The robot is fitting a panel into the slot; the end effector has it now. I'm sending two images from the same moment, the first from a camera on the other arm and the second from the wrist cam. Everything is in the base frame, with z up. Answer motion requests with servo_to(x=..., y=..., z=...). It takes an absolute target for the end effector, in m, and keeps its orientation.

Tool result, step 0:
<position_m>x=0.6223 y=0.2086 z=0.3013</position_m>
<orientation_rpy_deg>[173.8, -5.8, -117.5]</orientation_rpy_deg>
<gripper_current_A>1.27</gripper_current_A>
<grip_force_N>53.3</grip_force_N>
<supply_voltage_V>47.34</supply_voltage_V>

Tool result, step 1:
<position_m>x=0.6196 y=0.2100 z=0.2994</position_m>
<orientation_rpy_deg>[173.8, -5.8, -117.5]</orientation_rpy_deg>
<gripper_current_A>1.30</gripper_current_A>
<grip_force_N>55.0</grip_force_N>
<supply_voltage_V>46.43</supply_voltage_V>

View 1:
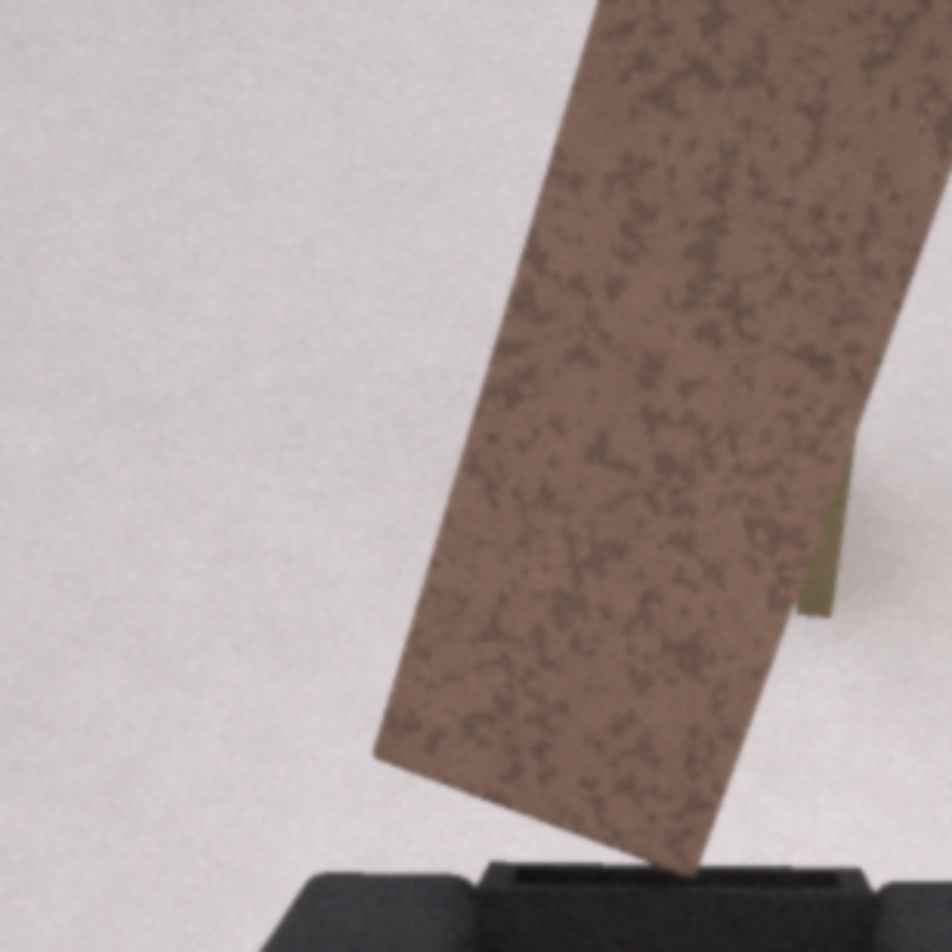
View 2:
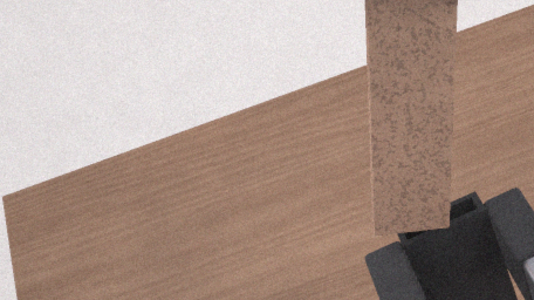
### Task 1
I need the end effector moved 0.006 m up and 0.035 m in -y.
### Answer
servo_to(x=0.6196, y=0.1750, z=0.3054)
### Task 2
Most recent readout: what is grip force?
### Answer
55.0 N
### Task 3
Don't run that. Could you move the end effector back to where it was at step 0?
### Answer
servo_to(x=0.6223, y=0.2086, z=0.3013)
